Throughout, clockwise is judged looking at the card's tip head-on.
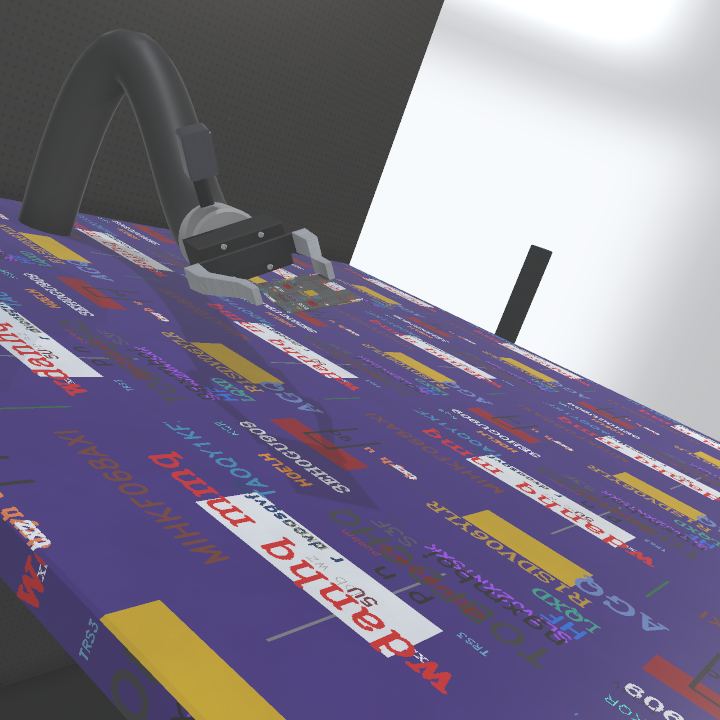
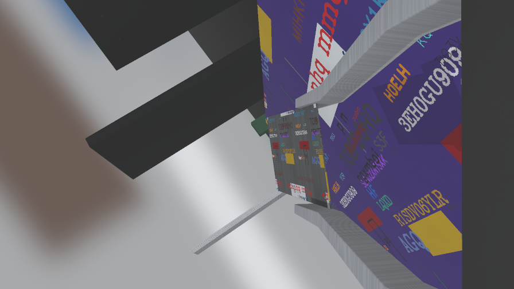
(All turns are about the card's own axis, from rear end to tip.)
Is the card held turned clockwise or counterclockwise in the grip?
Clockwise
